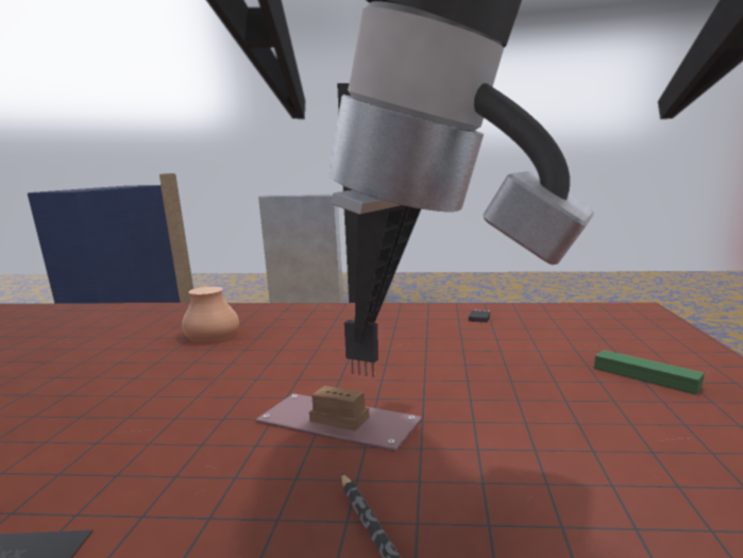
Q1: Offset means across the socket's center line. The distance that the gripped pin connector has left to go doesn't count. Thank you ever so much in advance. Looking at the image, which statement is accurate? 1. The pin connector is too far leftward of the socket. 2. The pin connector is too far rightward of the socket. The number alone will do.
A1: 2
